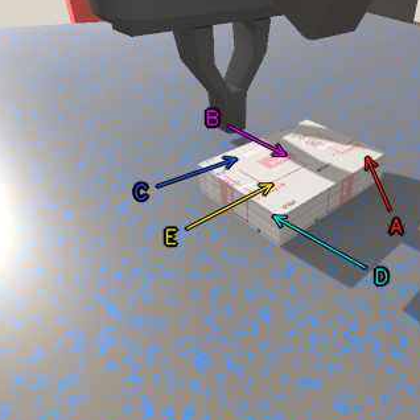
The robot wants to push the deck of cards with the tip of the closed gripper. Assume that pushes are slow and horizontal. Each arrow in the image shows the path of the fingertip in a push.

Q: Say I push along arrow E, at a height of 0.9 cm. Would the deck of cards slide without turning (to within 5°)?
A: Yes
